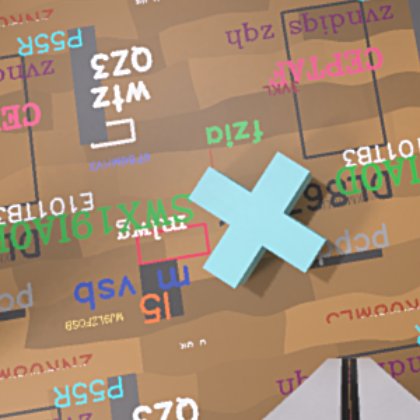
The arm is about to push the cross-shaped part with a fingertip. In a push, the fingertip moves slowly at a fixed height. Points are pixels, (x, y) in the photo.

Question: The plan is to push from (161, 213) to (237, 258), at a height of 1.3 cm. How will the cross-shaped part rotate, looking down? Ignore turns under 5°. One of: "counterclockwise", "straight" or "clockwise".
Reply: counterclockwise
